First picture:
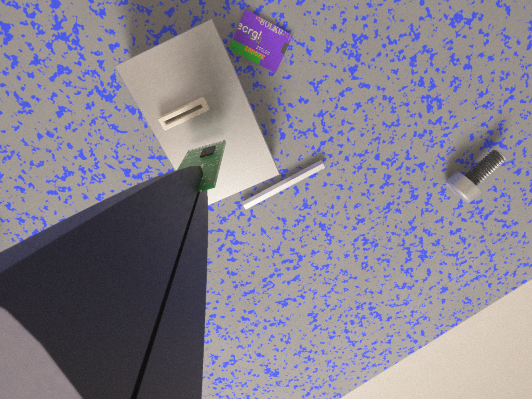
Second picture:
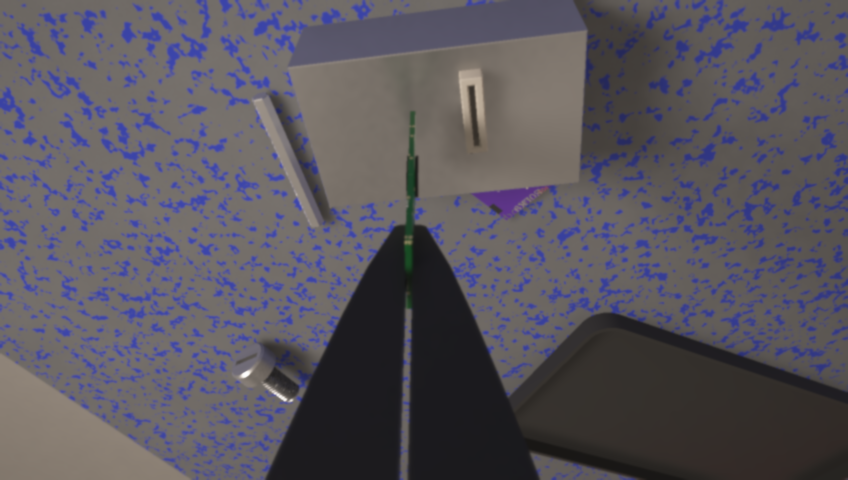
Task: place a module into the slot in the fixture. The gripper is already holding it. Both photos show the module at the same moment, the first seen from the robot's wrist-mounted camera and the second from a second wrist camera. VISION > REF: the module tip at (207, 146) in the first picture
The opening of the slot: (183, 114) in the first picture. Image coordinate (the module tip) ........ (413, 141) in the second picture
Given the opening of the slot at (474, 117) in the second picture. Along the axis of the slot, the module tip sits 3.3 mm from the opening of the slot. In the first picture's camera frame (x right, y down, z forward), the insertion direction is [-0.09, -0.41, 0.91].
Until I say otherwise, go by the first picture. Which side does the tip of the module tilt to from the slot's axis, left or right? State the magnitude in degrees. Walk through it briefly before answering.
Tip at (207, 146)
30 mm back along its center line: (200, 163)
If it were straight, that would be at (203, 163)
The difference has a component of 3.5 px left
At about 2.1 px/mm, that's 3.5 / 2.1 = 1.7 mm
Its tail end leans asin(1.7 / 30) = 3° that way, so its tip points right
So: 3° right
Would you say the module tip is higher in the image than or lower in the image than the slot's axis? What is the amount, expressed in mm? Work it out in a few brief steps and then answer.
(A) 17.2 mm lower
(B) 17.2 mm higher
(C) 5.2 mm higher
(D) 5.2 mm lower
Tip at (207, 146), slot at (183, 114)
Gap along the axis ≈ 3.3 mm
Pushed straight in, it lands at (207, 144)
Its miss has a component of 30.8 px down in the image
Scale that way ≈ 1.79 px/mm
Offset = 30.8 / 1.79 = 17.2 mm
So: A
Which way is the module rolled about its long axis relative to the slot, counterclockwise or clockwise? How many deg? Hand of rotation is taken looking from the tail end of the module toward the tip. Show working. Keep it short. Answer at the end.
Across its tip, its midline runs from (188, 151) to (225, 141)
Matched to the slot, that would run from (189, 153) to (224, 138)
So it's rolled about 8° clockwise
So: 8° clockwise
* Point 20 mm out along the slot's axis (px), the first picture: (178, 122)
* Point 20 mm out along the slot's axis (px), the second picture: (478, 152)
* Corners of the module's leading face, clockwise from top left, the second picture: (410, 110), (415, 110), (415, 169), (411, 169)
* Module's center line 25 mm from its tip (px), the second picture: (411, 183)
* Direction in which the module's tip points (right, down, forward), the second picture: [0.00, -0.62, 0.78]
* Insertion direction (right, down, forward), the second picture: [0.01, -0.67, 0.75]
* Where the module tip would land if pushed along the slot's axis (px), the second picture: (413, 135)
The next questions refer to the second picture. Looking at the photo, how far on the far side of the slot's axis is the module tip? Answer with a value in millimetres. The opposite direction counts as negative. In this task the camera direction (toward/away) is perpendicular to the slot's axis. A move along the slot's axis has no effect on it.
5.9
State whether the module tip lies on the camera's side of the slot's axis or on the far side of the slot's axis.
Far side
